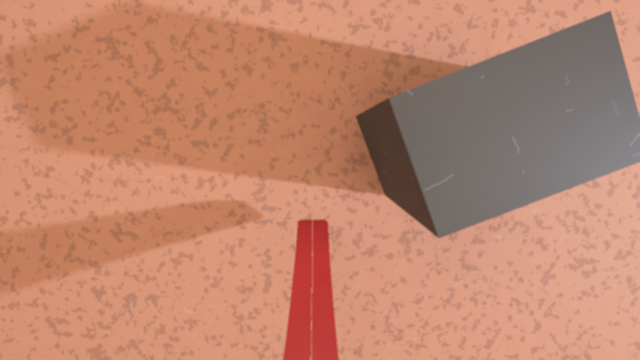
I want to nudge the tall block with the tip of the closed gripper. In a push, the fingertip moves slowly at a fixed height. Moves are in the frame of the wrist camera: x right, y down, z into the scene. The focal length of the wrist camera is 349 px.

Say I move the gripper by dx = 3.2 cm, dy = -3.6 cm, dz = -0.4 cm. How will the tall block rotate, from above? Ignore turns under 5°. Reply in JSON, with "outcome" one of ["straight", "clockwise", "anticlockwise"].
{"outcome": "clockwise"}

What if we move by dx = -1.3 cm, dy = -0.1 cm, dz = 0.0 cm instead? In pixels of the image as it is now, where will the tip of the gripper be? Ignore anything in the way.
[277, 221]

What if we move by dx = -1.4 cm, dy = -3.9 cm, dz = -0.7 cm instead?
[273, 118]

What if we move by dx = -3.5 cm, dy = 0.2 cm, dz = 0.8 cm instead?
[226, 226]
